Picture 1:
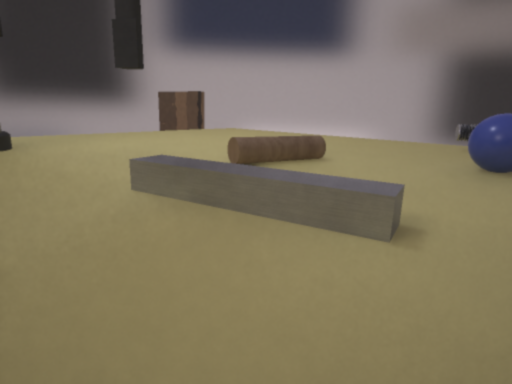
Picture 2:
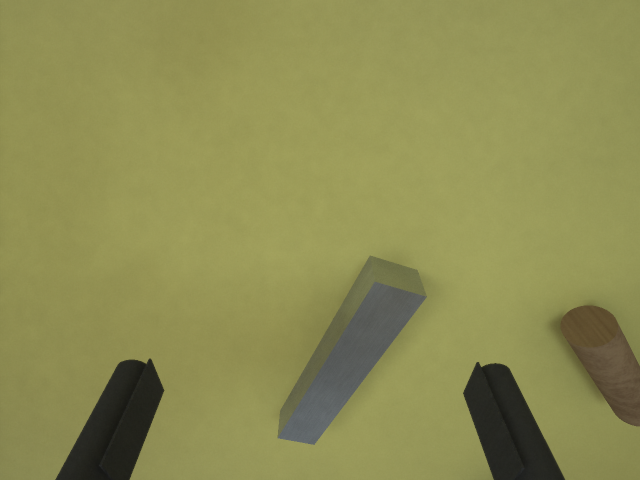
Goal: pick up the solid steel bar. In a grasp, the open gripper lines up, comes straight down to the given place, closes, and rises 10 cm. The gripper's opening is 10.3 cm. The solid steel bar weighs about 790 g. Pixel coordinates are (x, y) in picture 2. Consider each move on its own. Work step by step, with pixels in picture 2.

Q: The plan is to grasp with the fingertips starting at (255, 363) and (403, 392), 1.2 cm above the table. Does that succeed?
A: Way in: clear.
The fingers overlap it by 0.9 cm from their tips.
Width at the pads: 2.9 cm
Once gripped, the pads press on it head-on.
Weight: about 790 g
Center of mass: (337, 366), 1.1 cm horizontally from the middle of where it's gripped
The pads can hold that.
Answer: Yes.

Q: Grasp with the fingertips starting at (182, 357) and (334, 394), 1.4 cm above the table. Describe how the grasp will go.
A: Way in: a finger hits the solid steel bar at (338, 399).
Answer: A finger hits the solid steel bar on the way in.

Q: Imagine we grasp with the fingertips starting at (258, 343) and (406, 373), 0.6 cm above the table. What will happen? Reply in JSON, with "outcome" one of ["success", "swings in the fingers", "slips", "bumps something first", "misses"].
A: Way in: clear.
The fingers overlap it by 1.5 cm from their tips.
Width at the pads: 2.9 cm
Once gripped, the pads press on it head-on.
Weight: about 790 g
Center of mass: (337, 366), 0.1 cm horizontally from the middle of where it's gripped
The pads can hold that.
Answer: {"outcome": "success"}
